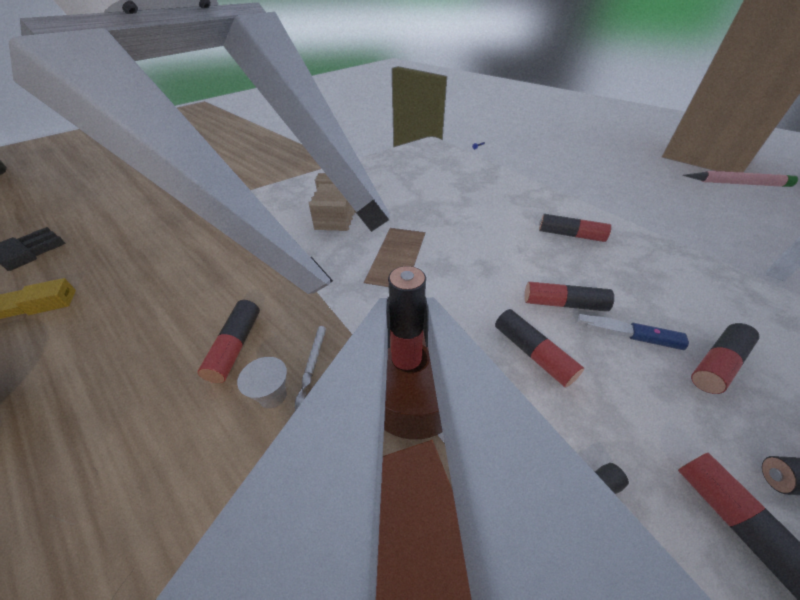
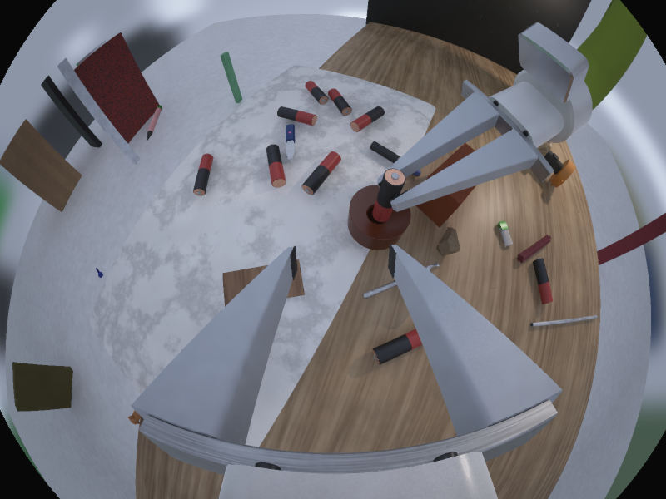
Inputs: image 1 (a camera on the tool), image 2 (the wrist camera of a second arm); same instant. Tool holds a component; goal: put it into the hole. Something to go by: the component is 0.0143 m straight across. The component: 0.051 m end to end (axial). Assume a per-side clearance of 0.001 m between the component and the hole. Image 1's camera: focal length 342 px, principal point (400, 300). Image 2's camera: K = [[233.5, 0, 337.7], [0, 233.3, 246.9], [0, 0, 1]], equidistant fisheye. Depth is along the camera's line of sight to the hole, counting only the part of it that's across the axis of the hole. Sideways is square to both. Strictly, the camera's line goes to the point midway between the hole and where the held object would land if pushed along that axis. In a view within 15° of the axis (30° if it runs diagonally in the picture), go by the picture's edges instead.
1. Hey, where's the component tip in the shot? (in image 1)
(406, 357)
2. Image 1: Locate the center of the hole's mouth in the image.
(410, 356)
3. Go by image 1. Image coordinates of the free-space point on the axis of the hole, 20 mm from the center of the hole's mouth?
(411, 329)
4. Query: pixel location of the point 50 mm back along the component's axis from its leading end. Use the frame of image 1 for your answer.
(407, 277)
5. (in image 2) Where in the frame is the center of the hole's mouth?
(377, 213)
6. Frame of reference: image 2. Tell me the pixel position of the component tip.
(381, 214)
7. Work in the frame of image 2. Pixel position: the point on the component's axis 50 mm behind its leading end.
(394, 176)
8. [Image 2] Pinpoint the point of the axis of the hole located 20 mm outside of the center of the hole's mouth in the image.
(382, 201)
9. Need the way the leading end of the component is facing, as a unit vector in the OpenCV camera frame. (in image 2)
[-0.01, 0.34, 0.94]
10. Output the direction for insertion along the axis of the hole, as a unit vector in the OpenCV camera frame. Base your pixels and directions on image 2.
[-0.03, 0.35, 0.94]
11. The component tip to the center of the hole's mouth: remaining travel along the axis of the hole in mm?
1.5 mm
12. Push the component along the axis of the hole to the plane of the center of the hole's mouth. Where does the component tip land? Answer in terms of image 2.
(380, 215)
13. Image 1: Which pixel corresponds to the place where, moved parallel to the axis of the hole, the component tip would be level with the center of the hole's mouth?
(406, 359)
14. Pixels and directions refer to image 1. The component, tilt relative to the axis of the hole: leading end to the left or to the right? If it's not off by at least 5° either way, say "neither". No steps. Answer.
neither
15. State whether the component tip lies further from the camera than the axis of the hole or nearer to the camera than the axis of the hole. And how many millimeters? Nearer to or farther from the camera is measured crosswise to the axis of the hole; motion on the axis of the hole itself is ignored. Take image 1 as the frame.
nearer, 1.7 mm
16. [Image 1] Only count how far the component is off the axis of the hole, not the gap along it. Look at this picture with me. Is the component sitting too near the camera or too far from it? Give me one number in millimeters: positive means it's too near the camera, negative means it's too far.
+1.7 mm
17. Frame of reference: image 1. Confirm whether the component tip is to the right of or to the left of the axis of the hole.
left
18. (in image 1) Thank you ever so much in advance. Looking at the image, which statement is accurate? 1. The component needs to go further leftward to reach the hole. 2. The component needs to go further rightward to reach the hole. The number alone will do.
2
